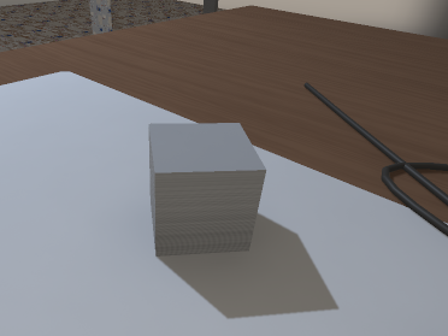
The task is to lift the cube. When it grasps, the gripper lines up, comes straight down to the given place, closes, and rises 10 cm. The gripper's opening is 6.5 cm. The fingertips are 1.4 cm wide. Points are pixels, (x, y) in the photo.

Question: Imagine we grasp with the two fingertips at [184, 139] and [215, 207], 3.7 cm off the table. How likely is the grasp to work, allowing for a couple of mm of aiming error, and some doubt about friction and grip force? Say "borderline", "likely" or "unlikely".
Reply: likely
